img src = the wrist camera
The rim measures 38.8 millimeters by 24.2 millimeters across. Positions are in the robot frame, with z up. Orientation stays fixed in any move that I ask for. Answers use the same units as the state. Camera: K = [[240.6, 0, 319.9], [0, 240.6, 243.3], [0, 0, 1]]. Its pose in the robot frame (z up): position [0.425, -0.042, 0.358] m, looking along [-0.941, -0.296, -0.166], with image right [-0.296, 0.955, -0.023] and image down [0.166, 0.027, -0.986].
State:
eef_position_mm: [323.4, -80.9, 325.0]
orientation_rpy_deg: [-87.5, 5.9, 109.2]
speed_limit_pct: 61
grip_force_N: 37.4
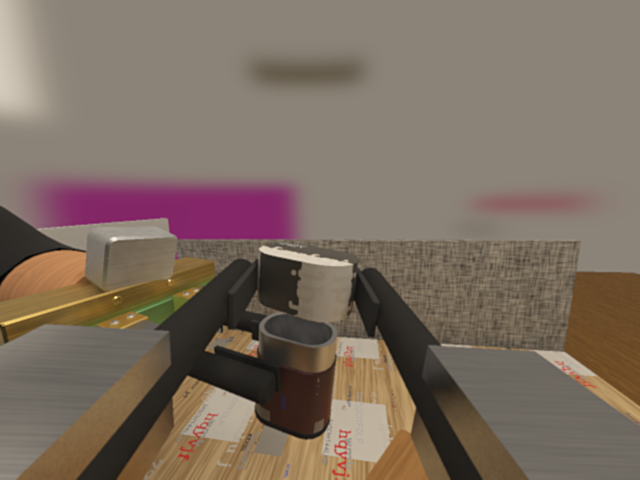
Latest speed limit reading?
61%
